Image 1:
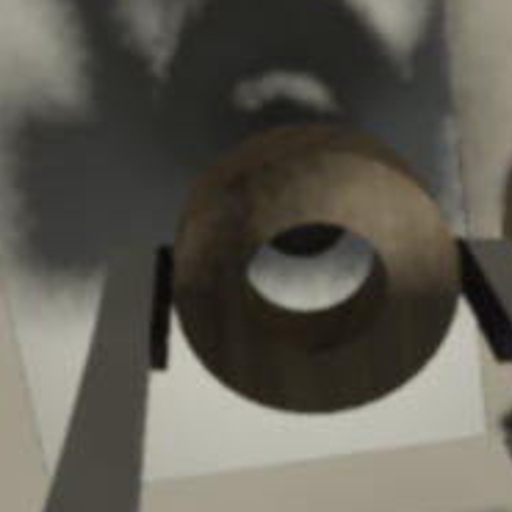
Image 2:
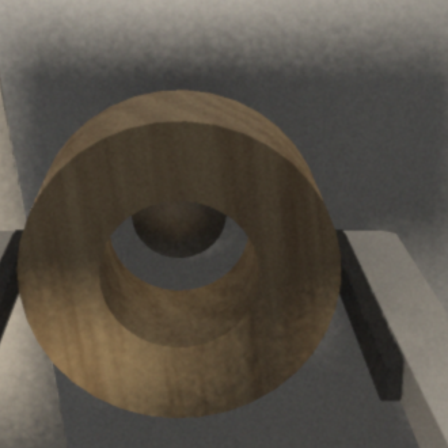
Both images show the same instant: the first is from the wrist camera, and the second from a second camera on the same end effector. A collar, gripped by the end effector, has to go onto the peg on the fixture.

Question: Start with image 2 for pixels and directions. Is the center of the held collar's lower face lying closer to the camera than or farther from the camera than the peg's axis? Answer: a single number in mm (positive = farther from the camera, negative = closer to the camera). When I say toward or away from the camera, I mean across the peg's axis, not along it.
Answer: -2.0

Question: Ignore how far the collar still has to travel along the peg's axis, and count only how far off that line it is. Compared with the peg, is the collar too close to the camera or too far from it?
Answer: Too close

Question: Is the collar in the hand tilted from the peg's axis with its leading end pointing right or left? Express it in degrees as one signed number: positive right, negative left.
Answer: 0
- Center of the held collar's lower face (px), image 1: (307, 249)
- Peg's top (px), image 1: (302, 215)
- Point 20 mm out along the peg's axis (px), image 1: (316, 274)
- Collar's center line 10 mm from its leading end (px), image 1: (314, 280)
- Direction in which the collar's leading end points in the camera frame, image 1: [0.00, -0.28, 0.96]
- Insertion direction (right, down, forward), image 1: [0.00, -0.28, 0.96]
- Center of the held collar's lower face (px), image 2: (179, 226)
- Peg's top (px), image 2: (178, 214)
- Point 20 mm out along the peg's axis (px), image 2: (178, 289)
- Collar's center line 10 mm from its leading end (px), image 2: (179, 265)
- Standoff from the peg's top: 7.8 mm
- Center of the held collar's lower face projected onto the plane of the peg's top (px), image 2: (179, 201)
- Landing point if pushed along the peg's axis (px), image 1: (302, 227)
